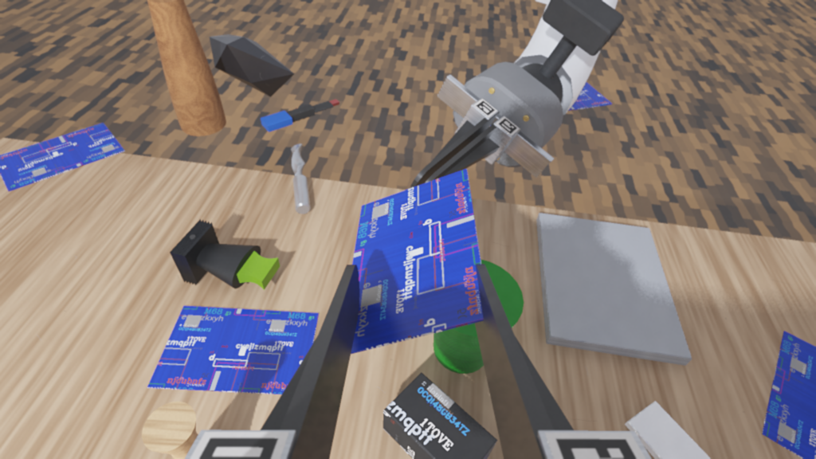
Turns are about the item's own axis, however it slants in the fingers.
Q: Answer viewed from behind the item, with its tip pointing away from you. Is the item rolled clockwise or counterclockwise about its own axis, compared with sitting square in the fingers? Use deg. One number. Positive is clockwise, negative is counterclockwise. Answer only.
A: -23
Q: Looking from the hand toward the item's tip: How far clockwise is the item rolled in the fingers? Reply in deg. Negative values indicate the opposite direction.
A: -23
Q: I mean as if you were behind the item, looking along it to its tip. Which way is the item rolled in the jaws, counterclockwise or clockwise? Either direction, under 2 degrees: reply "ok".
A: Counterclockwise
